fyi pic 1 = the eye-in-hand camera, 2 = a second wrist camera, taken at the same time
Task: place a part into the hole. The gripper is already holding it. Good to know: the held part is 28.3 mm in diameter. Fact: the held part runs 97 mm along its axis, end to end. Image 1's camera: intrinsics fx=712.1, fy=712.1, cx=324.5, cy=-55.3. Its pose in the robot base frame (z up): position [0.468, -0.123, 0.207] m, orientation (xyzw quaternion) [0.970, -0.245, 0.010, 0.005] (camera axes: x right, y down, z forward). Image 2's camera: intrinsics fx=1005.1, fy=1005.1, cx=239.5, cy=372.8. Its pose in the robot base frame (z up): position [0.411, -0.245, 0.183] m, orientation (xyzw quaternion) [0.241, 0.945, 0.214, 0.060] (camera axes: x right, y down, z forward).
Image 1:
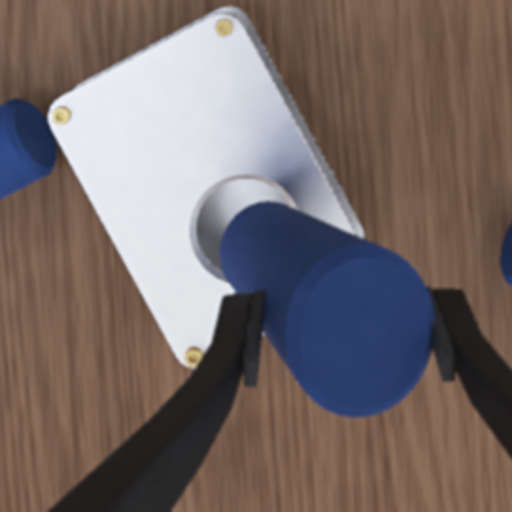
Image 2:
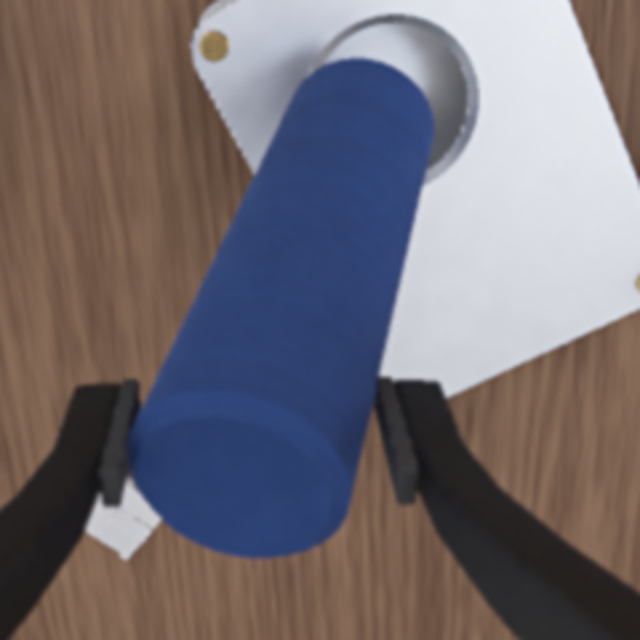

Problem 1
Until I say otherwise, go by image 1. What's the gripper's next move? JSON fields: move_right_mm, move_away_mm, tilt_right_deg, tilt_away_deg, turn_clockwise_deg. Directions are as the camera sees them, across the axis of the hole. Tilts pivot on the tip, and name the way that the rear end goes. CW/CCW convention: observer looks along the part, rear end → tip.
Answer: {"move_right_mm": -7.2, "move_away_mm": 1.6, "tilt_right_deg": -11, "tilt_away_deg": 17, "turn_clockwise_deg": 0}
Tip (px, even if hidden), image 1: (265,249)
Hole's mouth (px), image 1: (245,230)
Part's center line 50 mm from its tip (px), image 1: (303,280)
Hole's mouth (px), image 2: (390,107)
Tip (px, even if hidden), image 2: (361,124)
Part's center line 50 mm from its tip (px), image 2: (309,271)
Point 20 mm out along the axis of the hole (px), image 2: (403,128)
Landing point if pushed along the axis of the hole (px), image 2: (353,109)
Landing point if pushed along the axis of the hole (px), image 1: (267,229)

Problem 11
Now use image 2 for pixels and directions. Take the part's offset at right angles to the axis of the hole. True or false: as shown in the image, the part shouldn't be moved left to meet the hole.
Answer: True

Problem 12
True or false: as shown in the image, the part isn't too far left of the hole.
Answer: False

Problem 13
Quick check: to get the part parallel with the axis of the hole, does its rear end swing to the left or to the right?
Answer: Right

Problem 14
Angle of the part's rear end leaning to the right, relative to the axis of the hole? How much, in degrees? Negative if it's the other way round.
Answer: -14
